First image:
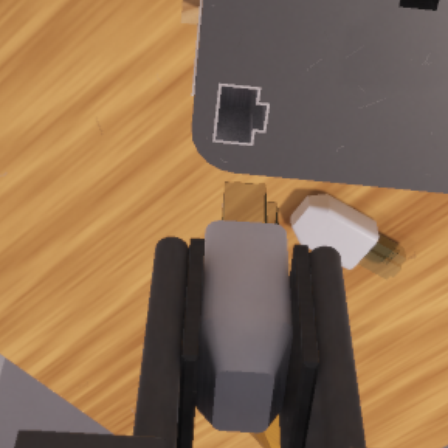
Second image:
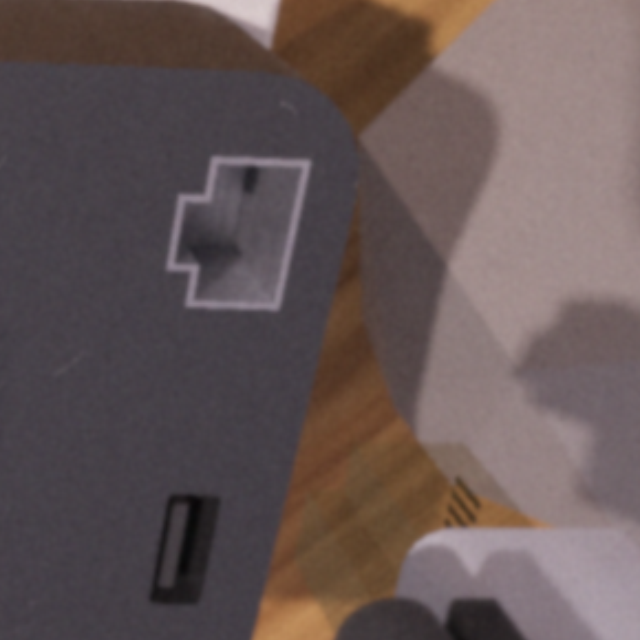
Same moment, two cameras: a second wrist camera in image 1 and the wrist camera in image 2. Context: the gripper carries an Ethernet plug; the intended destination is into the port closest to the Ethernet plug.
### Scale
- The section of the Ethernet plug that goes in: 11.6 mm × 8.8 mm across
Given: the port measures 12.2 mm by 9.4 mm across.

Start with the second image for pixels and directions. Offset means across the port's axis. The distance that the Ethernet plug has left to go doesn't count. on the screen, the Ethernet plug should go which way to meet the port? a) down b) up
b
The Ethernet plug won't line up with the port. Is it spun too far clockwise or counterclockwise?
It's spun 2° too far counterclockwise.
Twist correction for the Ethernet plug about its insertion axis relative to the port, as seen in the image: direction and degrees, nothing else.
clockwise 2°
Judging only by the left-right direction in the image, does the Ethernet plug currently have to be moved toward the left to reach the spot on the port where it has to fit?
No
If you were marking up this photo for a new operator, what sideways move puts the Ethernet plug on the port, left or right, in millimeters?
Right, 0.9 mm
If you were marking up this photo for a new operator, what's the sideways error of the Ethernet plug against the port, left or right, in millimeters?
Left, 0.9 mm
